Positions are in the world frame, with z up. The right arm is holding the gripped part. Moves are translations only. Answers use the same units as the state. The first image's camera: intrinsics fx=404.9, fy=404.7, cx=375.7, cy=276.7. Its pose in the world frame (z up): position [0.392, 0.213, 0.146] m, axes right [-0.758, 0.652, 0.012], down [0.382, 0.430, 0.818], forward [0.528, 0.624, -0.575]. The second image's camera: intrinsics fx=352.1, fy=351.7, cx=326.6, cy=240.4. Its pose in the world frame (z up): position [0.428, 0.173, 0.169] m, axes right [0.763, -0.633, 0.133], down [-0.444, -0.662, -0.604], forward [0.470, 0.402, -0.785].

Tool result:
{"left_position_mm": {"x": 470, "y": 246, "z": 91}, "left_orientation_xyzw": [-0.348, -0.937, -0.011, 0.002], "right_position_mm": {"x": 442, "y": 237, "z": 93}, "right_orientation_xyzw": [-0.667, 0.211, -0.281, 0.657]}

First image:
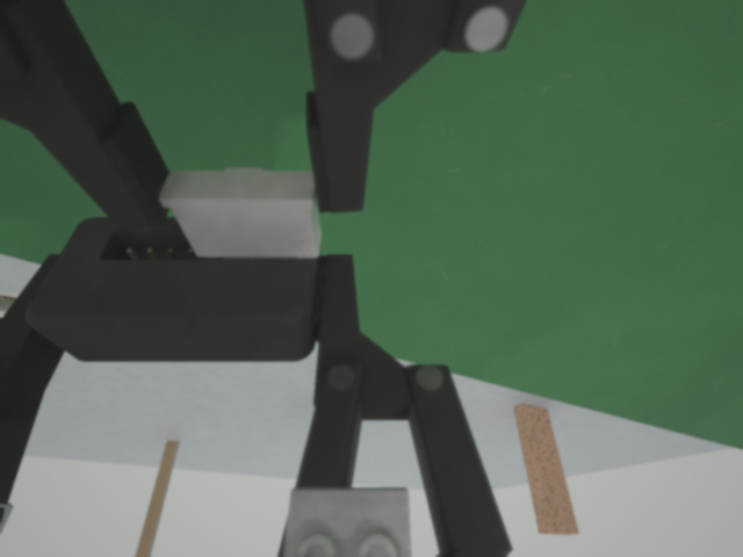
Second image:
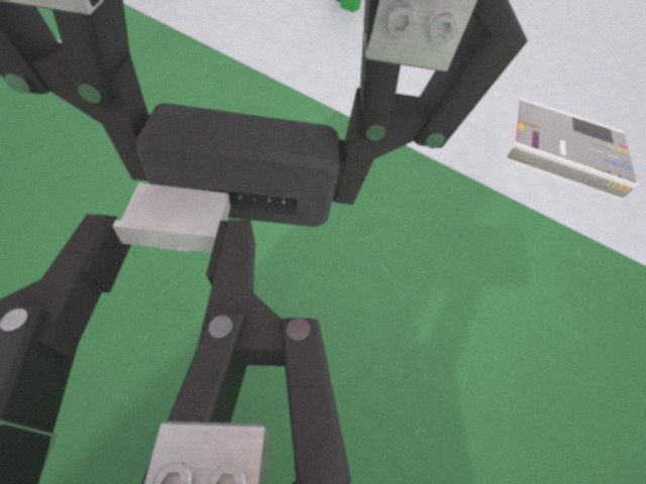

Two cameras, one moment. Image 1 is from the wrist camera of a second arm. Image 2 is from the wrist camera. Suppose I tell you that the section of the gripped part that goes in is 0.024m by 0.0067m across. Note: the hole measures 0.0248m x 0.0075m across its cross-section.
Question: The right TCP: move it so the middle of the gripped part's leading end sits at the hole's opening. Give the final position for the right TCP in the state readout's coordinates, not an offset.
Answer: {"x": 456, "y": 225, "z": 93}

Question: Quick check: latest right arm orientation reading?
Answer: [-0.667, 0.211, -0.281, 0.657]
